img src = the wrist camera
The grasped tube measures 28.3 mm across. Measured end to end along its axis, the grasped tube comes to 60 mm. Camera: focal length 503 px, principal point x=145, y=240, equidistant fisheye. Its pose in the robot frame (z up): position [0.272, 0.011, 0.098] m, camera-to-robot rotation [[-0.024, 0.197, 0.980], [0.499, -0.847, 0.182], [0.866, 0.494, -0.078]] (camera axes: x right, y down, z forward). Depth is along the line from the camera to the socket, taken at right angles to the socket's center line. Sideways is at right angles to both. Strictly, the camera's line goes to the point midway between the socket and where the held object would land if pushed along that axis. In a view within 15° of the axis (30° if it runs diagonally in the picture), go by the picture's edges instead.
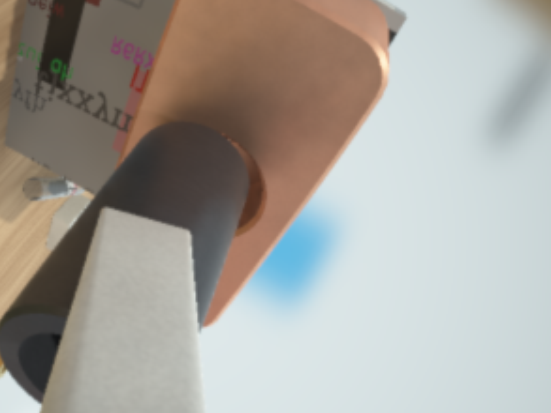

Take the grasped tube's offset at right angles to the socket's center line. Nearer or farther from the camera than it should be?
nearer
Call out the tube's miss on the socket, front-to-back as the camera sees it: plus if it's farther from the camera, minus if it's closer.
-5.5 mm
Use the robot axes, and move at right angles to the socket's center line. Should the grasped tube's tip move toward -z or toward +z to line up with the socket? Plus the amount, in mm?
+z, 3.2 mm
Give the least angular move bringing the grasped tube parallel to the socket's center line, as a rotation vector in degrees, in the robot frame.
[3, -2, 5]
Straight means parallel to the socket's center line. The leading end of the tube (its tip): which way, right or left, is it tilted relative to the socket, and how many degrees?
Left, 3°
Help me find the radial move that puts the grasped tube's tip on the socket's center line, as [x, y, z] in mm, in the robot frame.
[4.9, -3.1, 3.2]
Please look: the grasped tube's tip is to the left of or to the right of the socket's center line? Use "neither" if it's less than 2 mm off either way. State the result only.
left
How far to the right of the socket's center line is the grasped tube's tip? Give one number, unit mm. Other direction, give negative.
-3.6
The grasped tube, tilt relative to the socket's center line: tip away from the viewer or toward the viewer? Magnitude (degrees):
away, 6°
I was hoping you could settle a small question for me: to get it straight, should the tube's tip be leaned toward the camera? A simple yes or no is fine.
Yes
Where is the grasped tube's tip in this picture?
x=188, y=177
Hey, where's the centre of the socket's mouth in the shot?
x=201, y=186
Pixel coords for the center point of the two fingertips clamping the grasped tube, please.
x=119, y=286
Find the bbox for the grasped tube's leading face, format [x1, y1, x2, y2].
[131, 121, 248, 228]
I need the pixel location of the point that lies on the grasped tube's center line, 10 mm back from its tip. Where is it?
x=176, y=200
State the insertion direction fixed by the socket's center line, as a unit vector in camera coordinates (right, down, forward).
[0.41, -0.61, 0.68]
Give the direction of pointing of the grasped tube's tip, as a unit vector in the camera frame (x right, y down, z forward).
[0.33, -0.58, 0.75]
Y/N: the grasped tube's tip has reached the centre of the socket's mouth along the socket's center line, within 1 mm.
no
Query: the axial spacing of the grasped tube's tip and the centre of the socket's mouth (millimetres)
6.8 mm
